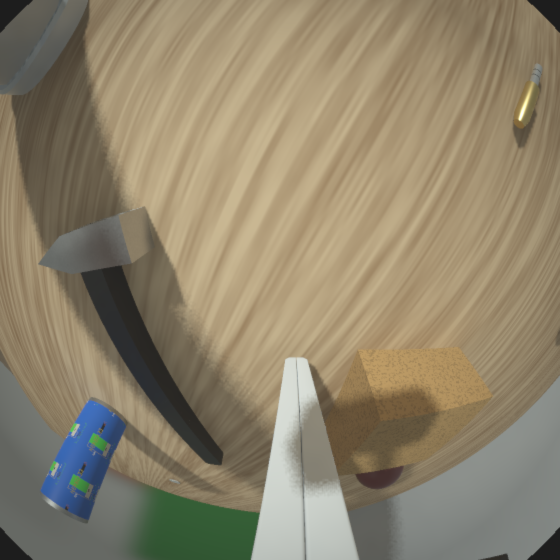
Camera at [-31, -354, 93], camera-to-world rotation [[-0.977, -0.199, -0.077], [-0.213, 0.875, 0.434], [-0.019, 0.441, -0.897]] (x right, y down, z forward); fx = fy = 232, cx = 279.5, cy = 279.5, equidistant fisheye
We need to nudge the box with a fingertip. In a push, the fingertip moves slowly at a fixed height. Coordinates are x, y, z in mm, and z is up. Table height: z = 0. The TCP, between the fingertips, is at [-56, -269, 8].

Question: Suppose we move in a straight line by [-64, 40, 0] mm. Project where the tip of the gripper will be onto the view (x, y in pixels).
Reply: [368, 407]

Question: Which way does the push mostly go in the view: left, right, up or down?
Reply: right

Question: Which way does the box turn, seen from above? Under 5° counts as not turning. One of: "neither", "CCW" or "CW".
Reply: CCW
